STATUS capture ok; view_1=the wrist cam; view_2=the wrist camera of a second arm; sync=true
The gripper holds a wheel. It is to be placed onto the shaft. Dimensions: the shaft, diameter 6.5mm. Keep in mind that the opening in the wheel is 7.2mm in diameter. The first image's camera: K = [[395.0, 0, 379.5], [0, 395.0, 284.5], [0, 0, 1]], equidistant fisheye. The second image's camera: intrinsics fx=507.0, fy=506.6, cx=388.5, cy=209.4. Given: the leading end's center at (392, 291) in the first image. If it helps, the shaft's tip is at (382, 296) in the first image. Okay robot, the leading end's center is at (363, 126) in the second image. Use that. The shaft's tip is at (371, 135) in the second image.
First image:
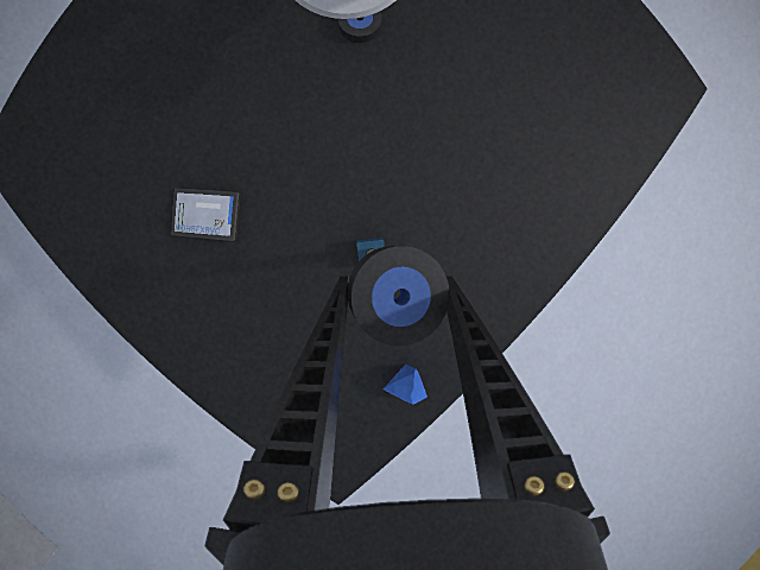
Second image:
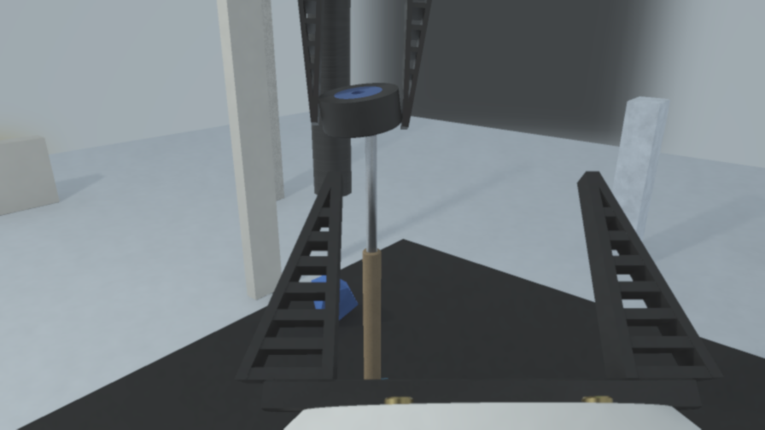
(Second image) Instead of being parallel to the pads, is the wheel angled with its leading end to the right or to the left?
Right
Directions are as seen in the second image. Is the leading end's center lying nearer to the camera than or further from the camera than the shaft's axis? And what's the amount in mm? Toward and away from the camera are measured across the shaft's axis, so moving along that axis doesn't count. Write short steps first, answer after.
The second image: leading end at (363, 126), shaft at (371, 135)
The first image: leading end at (392, 291), shaft at (382, 296)
Let g be the gap along the axis, d the offset away from the second image's camera, and s the offset to the right in the second image
s ≈ -4.2 mm
In the second image it looks 5.1 mm out along the axis: 0.98 g + 0.21 d = 5.1
In the first image it looks -1.1 mm out along the axis: 0.23 g + 0.94 d - 0.25 s = -1.1
Solving: g = 6.0 mm, d = -3.8 mm
=> Nearer, 3.8 mm
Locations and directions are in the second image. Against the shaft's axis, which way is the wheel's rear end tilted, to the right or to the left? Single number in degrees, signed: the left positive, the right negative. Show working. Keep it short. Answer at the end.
Leading end at (363, 126)
10 mm back along its center line: (360, 107)
If it were straight, that would be at (362, 107)
The difference has a component of 2.4 px to the left
At about 1.91 px/mm, that's 2.4 / 1.91 = 1.3 mm
Its rear end leans asin(1.3 / 10) = 7° that way, so its leading end points to the right
=> +7
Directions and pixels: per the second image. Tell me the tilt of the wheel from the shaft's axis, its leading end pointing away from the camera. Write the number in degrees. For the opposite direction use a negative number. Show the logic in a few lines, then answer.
If it were straight, the wheel would be seen about 79° from end-on
It's seen about 74° from end-on
Its rear end leans 79 - 74 = 5° nearer to the camera, so its leading end points further from the camera
=> +5
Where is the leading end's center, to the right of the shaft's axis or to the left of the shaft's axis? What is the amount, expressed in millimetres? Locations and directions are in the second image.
Left, 4.2 mm
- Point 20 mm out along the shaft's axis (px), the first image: (385, 307)
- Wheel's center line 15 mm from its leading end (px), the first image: (400, 296)
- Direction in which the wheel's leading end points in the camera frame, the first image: [-0.18, -0.11, 0.98]
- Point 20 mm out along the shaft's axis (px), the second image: (370, 98)
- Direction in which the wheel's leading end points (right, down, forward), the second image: [0.12, 0.90, 0.43]
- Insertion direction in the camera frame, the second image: [-0.01, 0.94, 0.35]
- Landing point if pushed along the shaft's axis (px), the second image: (363, 137)
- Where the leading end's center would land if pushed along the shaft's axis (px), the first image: (391, 289)
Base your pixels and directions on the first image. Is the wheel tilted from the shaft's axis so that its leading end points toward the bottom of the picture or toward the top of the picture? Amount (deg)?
Down, 5°
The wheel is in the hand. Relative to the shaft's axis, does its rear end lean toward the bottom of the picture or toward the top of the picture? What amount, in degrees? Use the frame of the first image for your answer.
Up, 5°
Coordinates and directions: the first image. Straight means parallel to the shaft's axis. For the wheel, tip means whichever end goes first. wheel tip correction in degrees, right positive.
7
